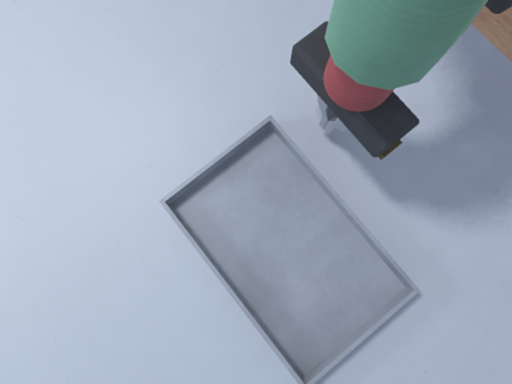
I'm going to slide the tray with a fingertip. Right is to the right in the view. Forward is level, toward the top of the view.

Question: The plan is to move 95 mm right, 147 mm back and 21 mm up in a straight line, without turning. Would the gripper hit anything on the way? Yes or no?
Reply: No
